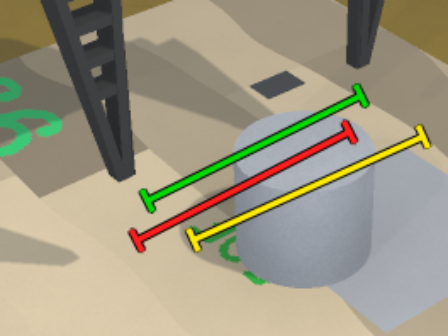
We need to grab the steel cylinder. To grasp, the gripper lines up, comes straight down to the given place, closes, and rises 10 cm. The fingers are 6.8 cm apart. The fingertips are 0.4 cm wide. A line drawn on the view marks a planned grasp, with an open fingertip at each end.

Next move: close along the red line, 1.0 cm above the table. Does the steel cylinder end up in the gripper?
No.
